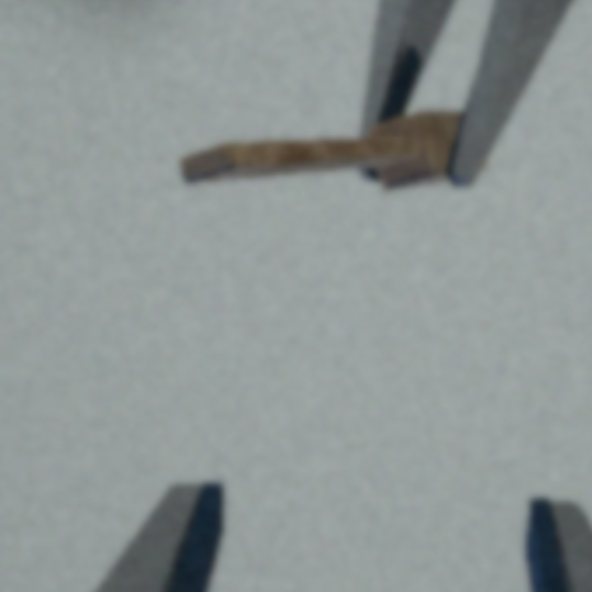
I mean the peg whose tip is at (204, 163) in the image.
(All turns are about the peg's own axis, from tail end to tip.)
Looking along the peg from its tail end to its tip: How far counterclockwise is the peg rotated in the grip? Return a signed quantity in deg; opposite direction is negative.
-19
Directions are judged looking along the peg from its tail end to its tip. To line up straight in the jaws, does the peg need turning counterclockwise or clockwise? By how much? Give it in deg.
19 degrees counterclockwise
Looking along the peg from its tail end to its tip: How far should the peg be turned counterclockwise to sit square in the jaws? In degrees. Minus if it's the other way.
19
